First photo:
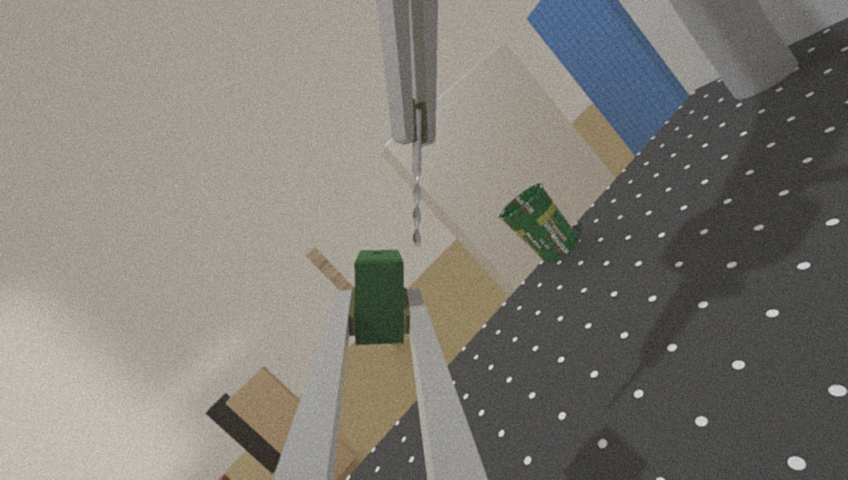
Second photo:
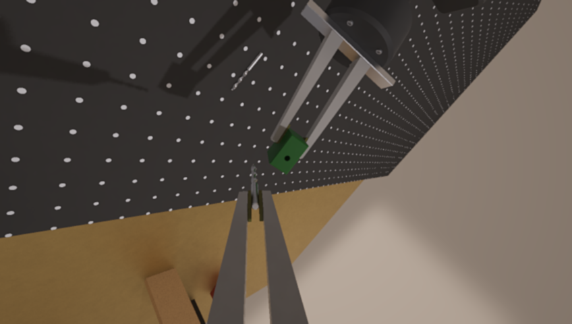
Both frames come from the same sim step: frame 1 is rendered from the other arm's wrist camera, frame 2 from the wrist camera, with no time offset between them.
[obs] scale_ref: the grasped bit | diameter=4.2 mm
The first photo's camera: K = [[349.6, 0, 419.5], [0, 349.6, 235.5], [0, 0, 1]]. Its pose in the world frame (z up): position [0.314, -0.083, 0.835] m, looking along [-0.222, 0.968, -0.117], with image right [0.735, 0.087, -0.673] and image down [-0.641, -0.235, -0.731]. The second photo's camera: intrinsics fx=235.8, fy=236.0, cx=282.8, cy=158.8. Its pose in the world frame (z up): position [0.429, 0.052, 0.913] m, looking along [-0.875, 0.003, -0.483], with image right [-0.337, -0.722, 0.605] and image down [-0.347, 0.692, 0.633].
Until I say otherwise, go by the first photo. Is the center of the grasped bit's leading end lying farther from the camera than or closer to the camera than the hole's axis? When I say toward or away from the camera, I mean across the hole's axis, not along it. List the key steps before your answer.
The first photo: leading end at [416, 246], hole at [378, 253]
The second photo: leading end at [253, 166], hole at [287, 158]
Let g be the gap along the axis, d the offset away from the first photo's camera, and s the offset to the right in the first photo
s ≈ 16.5 mm
In the first photo it looks 2.9 mm out along the axis: 0.99 g + 0.14 d - 0.01 s = 2.9
In the second photo it looks -26.5 mm across the axis (right is positive): -0.87 d - 0.49 s = -26.5
Solving: g = 0.1 mm, d = 21.2 mm
=> farther
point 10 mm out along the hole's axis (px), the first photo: [377, 228]
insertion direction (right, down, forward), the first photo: [0.00, 1.00, 0.09]
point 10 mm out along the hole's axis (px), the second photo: [289, 162]
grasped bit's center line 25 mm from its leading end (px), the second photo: [254, 179]
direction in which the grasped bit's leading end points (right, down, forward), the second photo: [-0.13, -0.32, 0.94]
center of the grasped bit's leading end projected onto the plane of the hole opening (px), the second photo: [253, 166]
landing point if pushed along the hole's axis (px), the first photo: [416, 246]
